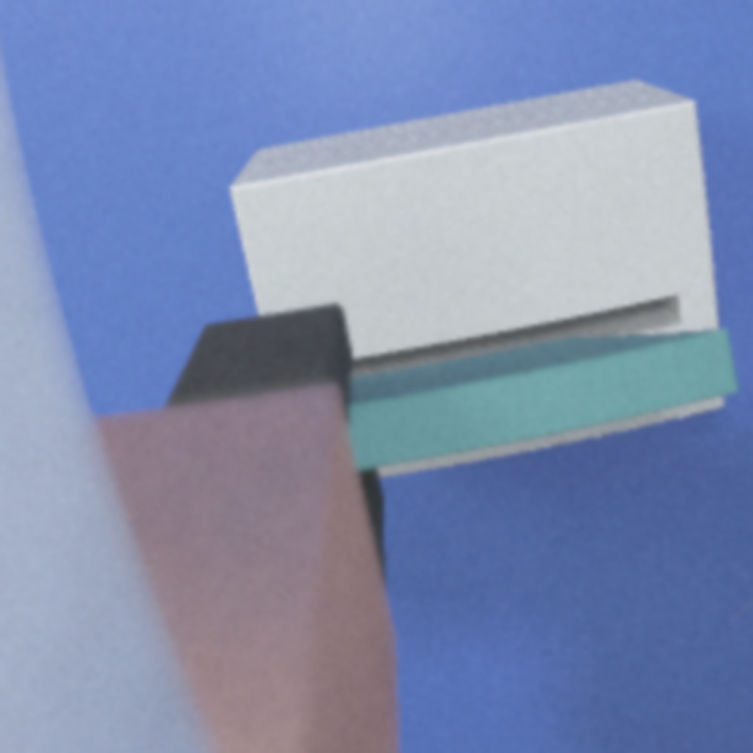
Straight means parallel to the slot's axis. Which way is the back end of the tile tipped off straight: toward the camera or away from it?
The back end is tipped toward the camera.
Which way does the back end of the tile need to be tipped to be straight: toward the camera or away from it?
The back end needs to be tipped away from the camera.
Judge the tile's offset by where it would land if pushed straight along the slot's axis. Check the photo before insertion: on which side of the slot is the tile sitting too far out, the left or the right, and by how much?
The left, 23 mm
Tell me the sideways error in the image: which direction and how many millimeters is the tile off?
Left, 23 mm
